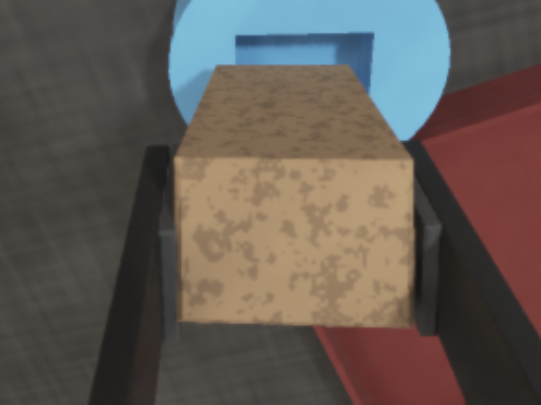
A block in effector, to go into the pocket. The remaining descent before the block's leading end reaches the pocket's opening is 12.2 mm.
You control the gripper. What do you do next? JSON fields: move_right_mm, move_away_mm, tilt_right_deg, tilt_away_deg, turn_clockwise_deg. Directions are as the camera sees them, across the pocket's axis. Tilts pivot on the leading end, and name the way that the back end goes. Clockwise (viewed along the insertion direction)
{"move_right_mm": 6.8, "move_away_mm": -0.5, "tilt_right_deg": 0, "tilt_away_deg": 23, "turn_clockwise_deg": 0}
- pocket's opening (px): (303, 76)
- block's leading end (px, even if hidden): (282, 109)
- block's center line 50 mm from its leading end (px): (287, 176)
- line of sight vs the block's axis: 13°
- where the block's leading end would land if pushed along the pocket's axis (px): (278, 82)
